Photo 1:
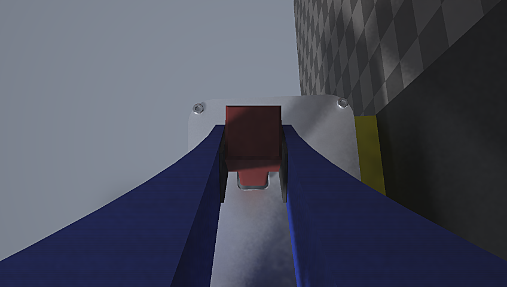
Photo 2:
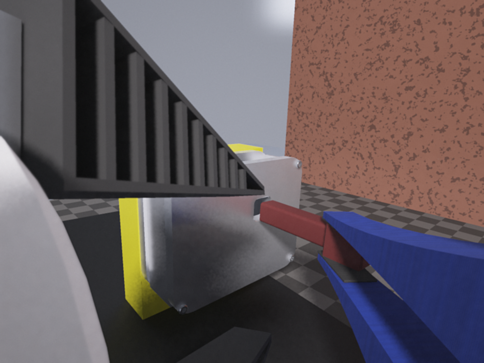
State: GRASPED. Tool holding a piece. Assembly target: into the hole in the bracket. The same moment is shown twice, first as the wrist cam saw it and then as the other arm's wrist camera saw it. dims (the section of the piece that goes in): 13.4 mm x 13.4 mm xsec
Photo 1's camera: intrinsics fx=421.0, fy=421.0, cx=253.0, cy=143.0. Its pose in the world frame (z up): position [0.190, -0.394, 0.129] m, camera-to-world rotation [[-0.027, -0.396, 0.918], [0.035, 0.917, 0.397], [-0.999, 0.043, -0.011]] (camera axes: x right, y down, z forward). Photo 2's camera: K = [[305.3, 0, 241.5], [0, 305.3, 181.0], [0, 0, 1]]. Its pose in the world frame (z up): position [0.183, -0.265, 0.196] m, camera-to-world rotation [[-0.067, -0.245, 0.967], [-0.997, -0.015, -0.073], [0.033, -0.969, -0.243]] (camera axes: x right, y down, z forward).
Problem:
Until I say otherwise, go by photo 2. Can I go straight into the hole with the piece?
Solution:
Not yet. Roll the piece 3° counterclockwise, as seen from its rear end. Then slide it straight in.

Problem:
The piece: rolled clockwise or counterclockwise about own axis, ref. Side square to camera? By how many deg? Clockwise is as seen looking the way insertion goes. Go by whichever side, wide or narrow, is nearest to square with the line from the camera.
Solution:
Counterclockwise, 23°
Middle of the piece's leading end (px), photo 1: (253, 172)
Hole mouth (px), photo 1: (253, 174)
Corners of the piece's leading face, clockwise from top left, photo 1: (240, 159), (266, 159), (267, 185), (239, 185)
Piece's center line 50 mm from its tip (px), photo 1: (253, 148)
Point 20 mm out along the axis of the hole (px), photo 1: (253, 166)
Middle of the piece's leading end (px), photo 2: (267, 210)
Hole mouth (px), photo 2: (262, 208)
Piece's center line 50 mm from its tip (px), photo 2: (331, 234)
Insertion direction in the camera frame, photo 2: [-0.67, -0.20, 0.72]
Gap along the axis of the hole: 4.3 mm
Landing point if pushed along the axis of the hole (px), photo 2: (262, 208)
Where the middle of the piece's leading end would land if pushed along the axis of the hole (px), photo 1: (253, 174)
